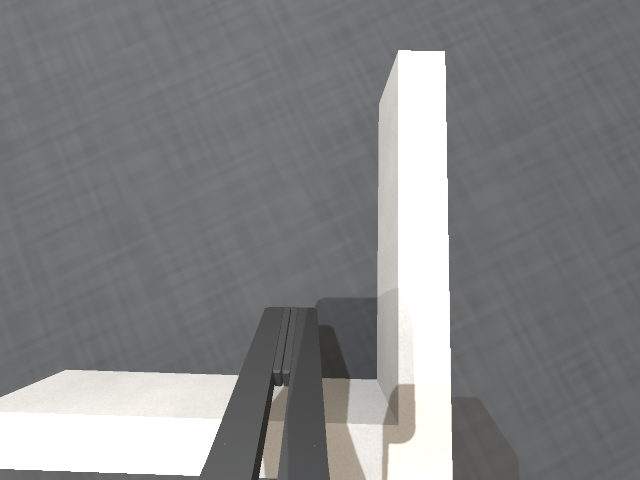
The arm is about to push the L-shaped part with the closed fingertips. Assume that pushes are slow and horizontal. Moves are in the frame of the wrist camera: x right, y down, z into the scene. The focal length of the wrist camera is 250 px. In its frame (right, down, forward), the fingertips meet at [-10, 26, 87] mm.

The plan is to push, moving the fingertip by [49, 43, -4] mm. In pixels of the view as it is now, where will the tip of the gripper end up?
[438, 446]

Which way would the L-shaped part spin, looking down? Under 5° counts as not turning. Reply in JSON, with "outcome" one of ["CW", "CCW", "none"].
{"outcome": "none"}
